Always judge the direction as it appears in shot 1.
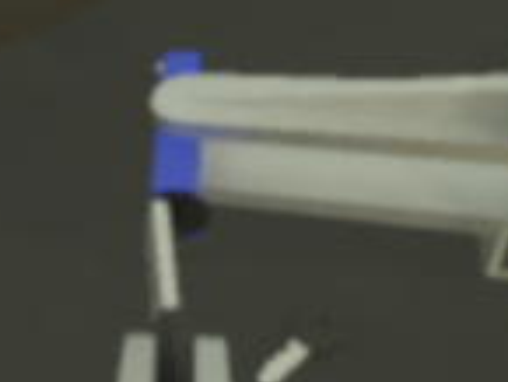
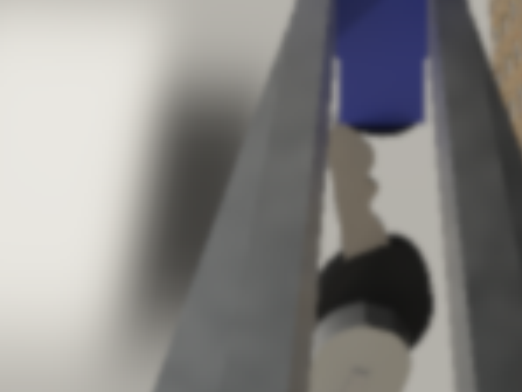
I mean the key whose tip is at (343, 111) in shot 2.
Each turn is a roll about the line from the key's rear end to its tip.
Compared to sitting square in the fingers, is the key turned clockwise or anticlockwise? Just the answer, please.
clockwise
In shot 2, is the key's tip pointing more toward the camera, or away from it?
toward
